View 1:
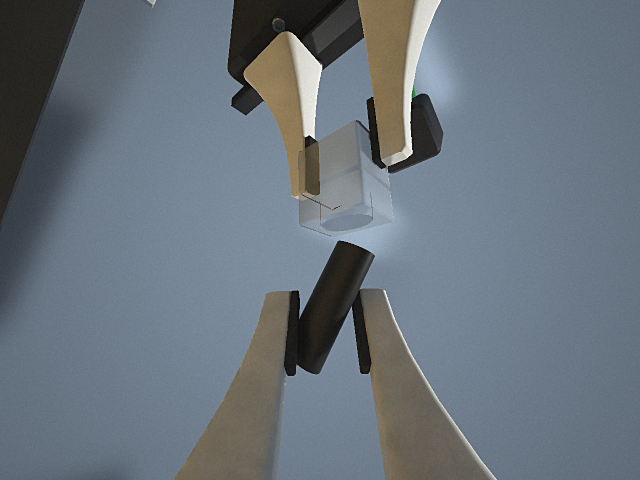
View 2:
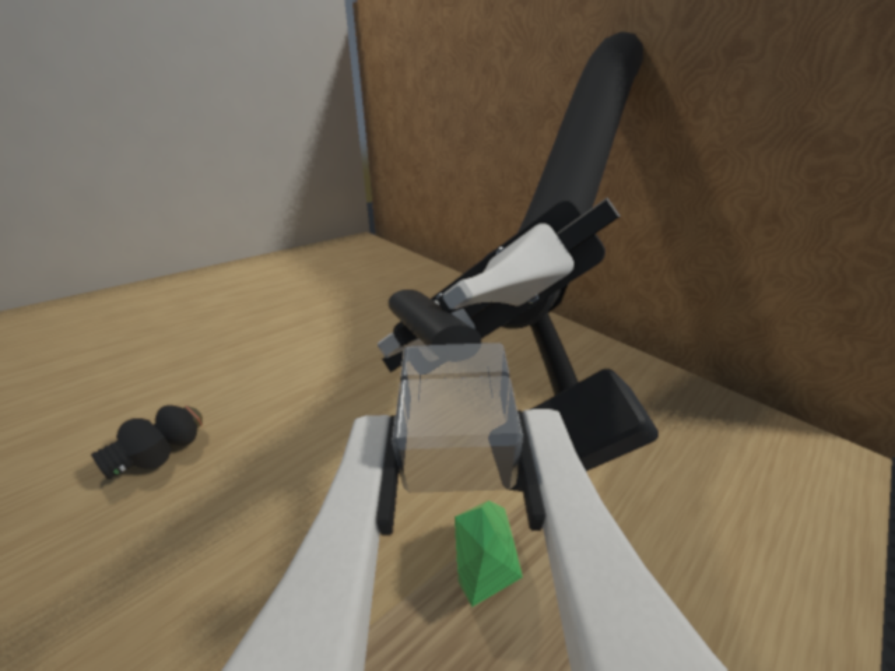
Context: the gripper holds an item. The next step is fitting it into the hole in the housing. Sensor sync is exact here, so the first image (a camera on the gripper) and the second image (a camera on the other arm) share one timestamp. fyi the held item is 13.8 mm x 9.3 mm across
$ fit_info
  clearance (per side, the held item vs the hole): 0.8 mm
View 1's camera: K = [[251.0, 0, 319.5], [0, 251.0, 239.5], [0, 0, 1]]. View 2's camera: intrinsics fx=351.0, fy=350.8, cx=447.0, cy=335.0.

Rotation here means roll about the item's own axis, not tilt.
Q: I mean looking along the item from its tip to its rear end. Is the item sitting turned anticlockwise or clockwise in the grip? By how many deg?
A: 27° anticlockwise
